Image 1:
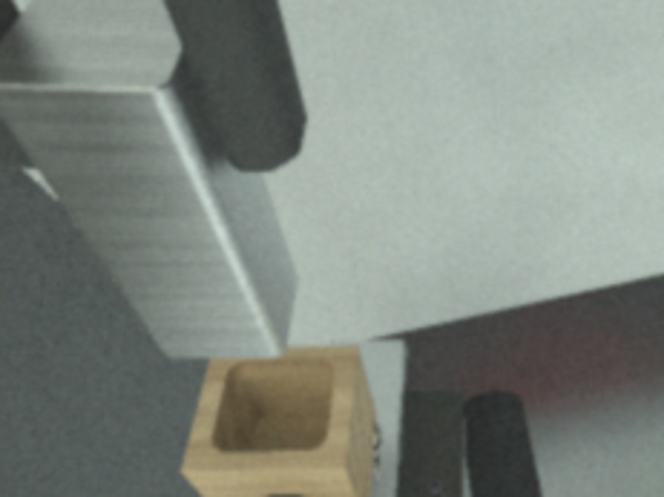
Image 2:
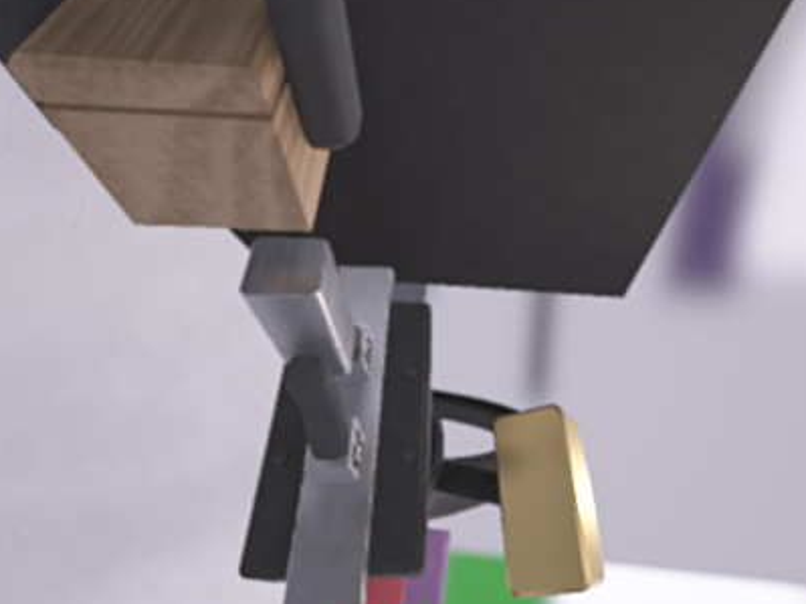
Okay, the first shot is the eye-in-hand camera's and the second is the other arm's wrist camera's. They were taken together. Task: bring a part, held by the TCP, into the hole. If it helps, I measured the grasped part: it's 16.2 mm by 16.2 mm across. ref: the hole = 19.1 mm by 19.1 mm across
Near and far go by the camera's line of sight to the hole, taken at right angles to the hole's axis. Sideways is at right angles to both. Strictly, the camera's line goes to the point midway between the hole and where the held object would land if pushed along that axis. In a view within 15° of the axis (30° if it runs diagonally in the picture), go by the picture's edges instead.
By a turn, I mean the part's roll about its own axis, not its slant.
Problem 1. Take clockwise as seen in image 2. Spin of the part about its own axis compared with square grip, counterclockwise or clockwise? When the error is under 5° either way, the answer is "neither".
neither
